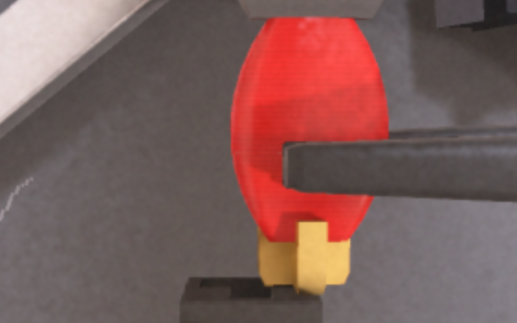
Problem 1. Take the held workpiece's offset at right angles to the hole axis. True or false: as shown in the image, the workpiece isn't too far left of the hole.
True
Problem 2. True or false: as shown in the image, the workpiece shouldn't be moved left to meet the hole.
False
